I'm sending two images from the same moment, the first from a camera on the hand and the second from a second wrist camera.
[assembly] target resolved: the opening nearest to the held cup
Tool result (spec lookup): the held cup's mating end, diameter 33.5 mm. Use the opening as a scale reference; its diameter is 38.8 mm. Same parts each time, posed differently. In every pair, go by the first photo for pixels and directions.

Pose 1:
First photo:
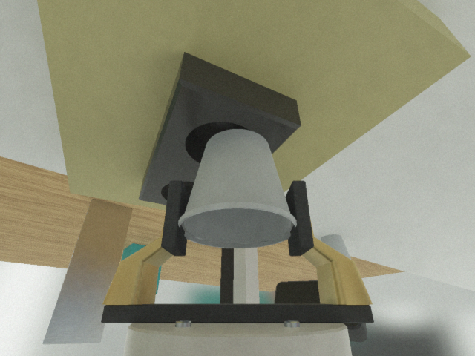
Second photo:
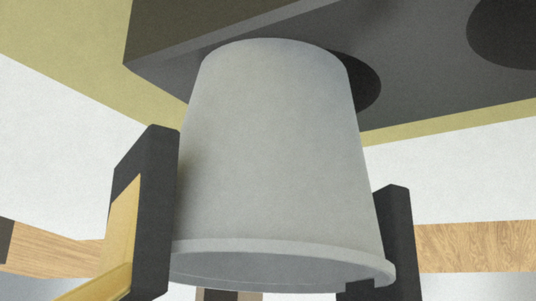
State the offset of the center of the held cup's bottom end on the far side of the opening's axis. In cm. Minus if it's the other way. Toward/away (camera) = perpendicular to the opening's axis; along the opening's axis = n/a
0.16
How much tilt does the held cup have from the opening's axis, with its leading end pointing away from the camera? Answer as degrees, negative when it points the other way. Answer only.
0
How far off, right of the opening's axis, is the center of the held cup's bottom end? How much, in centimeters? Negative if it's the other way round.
0.79
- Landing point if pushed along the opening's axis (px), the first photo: (237, 150)
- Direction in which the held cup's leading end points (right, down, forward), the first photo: [0.00, -0.85, 0.52]

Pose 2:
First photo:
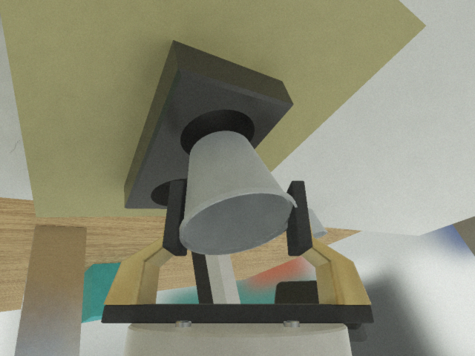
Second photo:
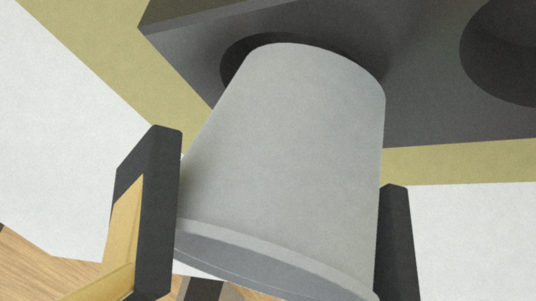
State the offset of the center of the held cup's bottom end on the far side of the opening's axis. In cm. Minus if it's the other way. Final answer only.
0.92
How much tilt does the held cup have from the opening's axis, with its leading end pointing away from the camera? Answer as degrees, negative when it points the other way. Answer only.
9
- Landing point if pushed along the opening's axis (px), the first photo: (219, 148)
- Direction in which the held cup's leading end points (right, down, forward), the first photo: [-0.23, -0.76, 0.61]

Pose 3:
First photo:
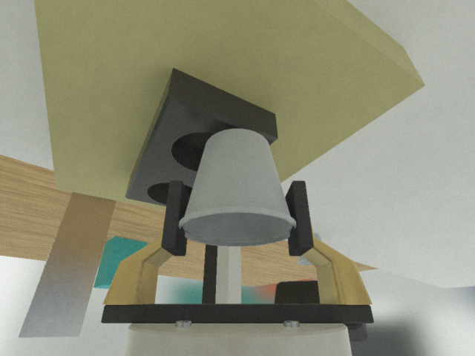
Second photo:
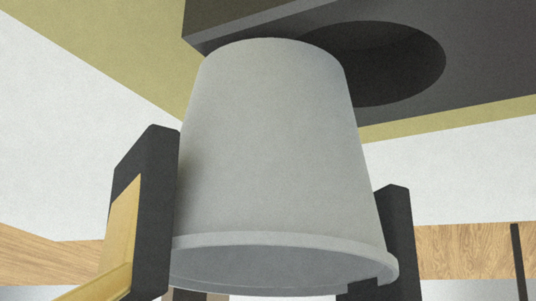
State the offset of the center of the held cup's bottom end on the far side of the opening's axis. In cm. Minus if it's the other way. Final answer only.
-1.13
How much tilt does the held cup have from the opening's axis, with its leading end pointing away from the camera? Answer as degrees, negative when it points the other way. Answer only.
-2
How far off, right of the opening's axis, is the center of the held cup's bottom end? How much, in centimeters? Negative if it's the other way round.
1.67
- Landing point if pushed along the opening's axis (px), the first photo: (237, 144)
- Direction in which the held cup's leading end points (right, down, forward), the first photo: [0.00, -0.88, 0.48]
